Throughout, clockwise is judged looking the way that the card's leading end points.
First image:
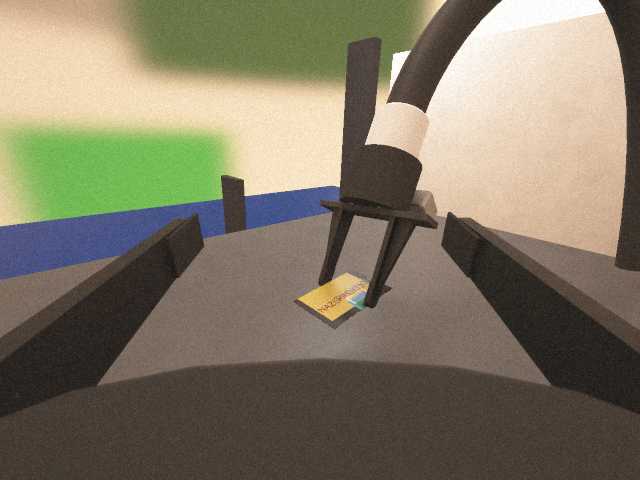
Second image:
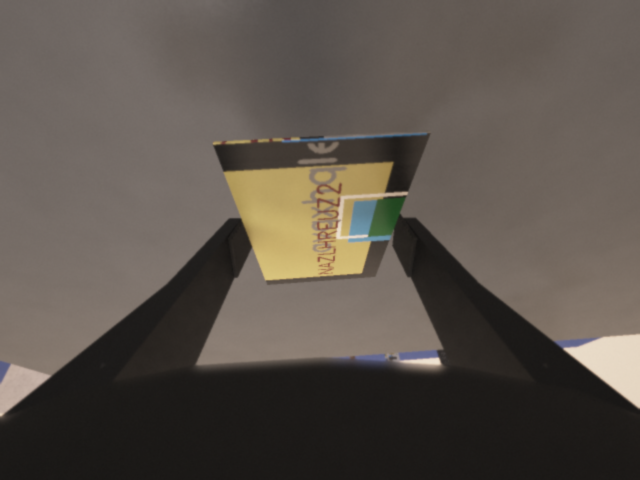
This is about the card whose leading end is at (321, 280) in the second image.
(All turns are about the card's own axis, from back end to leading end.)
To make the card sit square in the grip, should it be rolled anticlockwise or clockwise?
clockwise
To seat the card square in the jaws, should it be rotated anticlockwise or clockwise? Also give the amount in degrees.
5° clockwise
